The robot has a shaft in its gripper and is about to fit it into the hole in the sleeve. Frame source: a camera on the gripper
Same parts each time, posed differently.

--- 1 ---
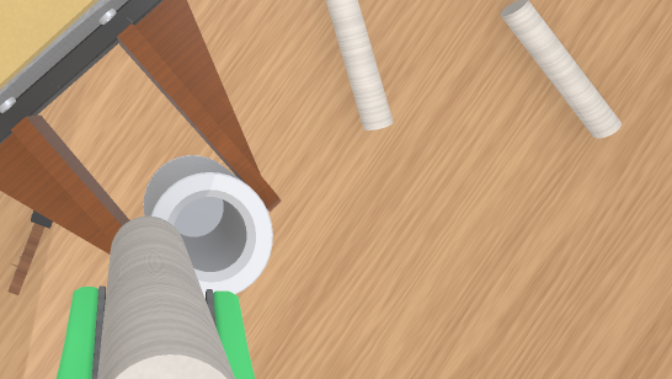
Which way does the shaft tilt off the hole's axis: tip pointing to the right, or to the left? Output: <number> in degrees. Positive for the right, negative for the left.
0.1

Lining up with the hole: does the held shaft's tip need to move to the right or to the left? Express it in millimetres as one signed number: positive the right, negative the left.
16

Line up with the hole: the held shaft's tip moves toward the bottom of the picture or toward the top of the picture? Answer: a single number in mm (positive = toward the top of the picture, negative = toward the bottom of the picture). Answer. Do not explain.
4

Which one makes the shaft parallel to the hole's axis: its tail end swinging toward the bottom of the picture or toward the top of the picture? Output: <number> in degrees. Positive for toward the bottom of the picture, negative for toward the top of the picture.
0.0

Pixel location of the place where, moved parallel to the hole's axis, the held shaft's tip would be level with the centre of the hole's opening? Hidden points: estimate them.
(147, 250)

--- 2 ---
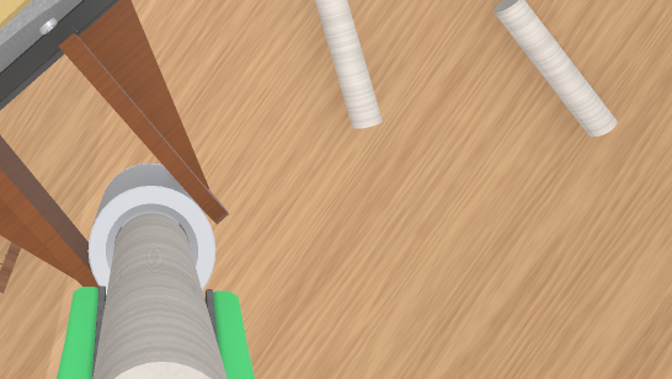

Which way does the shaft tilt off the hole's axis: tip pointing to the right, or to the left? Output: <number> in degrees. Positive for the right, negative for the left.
0.0

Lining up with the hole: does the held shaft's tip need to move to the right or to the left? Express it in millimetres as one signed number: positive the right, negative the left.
0

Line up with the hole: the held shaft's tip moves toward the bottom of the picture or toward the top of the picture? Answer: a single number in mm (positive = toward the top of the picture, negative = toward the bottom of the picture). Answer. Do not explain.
0

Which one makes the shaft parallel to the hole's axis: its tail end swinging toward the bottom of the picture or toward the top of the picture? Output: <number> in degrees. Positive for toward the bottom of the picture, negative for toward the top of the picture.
0.0

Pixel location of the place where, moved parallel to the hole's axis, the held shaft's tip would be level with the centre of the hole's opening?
(151, 250)

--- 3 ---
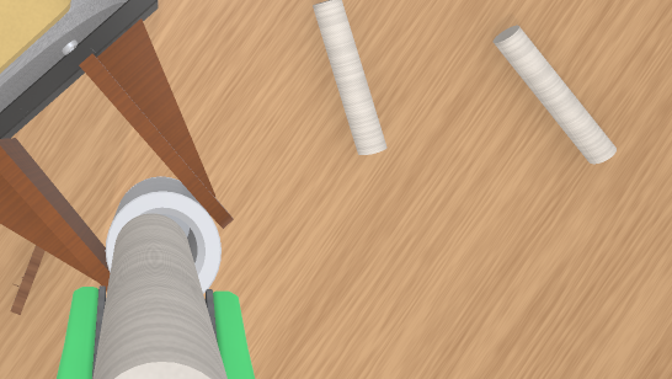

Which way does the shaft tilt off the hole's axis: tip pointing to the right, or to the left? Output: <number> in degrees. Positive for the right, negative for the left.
-0.9

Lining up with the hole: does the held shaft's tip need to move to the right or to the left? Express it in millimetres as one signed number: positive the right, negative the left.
3

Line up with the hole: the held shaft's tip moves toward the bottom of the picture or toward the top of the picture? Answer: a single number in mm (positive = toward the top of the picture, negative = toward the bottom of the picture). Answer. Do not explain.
-3

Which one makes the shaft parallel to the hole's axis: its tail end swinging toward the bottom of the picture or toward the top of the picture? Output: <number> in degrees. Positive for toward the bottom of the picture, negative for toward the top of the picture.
-2.7

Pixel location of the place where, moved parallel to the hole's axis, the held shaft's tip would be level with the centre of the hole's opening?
(152, 238)

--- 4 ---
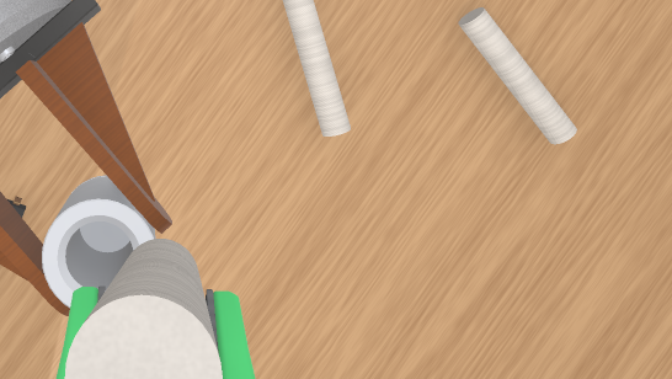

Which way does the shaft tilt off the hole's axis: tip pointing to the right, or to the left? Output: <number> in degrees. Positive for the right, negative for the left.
2.6

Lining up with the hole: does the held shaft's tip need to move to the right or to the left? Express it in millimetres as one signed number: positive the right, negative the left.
-16

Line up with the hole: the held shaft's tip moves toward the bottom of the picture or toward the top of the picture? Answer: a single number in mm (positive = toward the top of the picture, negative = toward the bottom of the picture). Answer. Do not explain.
0

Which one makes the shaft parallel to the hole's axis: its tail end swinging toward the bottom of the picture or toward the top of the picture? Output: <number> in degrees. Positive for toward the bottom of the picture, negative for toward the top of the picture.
7.7

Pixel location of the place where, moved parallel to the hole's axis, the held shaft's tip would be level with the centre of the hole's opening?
(159, 257)

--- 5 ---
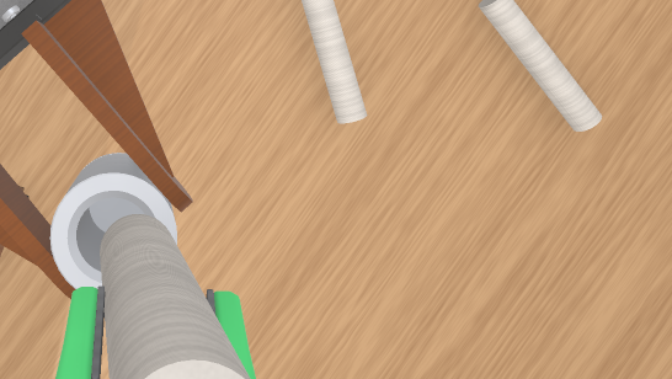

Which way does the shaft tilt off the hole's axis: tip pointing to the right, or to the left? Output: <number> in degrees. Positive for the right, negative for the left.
-4.1

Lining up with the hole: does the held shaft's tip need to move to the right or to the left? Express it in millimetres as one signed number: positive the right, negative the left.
-6

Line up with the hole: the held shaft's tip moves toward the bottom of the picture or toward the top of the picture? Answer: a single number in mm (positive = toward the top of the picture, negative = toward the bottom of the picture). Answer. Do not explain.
3

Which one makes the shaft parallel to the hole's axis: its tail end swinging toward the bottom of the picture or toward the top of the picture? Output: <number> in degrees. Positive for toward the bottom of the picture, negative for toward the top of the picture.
0.2

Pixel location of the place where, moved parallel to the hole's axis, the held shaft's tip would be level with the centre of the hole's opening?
(137, 251)

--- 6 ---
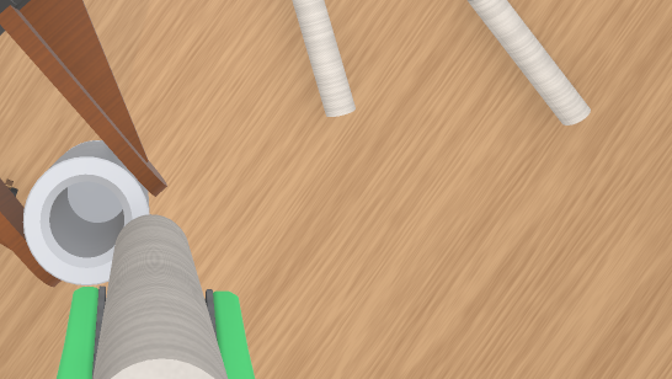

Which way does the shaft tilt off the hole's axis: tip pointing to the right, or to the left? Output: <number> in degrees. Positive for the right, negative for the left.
0.0

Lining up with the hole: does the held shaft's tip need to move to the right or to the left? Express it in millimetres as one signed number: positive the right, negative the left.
-16

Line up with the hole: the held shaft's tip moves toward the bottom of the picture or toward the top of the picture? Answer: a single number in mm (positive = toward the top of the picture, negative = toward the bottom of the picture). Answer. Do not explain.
7

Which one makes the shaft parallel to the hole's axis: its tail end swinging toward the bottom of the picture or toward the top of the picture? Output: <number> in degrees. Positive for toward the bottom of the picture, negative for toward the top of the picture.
0.3

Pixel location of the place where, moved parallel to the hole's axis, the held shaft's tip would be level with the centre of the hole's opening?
(151, 251)

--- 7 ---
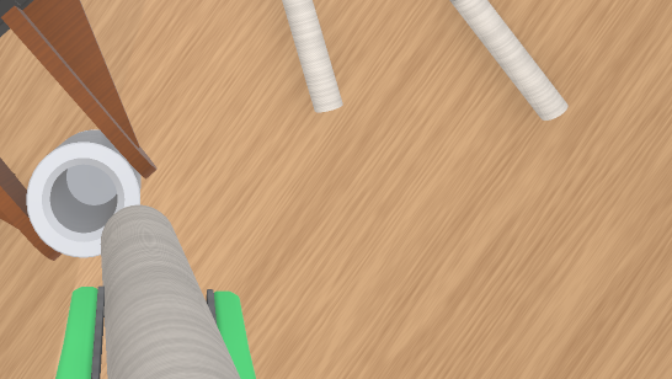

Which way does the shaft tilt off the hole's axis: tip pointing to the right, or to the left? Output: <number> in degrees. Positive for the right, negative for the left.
-3.8

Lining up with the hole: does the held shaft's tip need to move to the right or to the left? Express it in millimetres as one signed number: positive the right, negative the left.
-15

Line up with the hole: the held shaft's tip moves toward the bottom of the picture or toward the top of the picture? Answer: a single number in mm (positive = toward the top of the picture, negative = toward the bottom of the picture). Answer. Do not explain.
7

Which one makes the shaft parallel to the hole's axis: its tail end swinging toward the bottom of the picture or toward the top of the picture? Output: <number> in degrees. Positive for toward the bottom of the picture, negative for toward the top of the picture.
-2.6

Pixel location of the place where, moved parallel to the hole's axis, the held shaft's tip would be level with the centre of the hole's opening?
(138, 225)

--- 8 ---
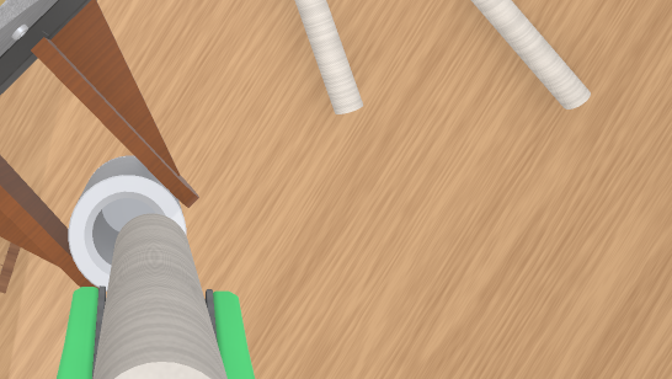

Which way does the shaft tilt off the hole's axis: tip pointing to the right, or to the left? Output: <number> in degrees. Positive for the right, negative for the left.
0.0

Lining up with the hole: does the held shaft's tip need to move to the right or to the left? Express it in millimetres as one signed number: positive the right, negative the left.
-6

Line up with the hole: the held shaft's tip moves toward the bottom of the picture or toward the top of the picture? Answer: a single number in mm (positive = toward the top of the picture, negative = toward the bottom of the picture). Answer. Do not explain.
1

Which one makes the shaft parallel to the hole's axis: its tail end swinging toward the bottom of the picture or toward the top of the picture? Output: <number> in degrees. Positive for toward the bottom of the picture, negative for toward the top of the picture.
0.0

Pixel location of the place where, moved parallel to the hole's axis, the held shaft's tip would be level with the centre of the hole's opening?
(151, 238)
